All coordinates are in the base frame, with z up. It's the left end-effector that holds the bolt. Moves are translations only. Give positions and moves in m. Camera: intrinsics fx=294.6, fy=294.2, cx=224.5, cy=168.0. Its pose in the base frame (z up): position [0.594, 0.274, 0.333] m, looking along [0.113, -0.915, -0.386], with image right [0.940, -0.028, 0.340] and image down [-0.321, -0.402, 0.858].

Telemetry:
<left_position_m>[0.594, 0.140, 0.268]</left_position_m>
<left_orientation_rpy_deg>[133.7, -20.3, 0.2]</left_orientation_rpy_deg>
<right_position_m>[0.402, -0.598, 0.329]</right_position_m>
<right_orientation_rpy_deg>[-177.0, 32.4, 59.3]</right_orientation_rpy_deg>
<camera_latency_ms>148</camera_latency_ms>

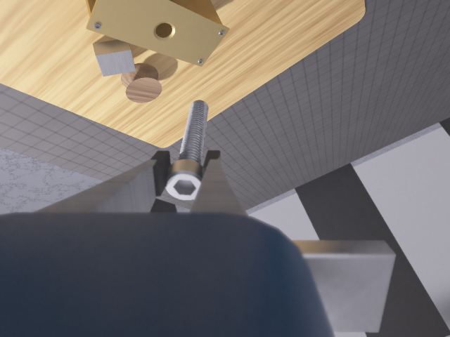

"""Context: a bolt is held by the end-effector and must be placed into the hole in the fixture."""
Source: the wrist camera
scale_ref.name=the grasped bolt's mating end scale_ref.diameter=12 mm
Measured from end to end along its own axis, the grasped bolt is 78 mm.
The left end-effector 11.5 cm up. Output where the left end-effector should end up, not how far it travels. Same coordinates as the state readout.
[0.594, 0.140, 0.383]
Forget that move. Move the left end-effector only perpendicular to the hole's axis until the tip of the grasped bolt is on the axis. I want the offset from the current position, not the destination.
[-0.004, -0.001, 0.000]
